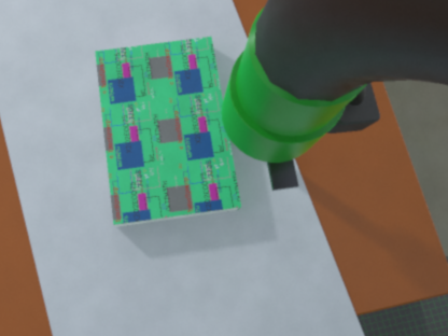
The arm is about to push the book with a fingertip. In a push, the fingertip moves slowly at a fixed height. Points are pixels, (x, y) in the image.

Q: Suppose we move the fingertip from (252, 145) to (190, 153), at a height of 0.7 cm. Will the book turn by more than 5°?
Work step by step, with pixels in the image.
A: In the image, it goes mostly left.
The center of mass is at (165, 128).
The push's line passes below the center of mass.
Pushing left, below the center of mass, turns it clockwise.
Answer: Yes
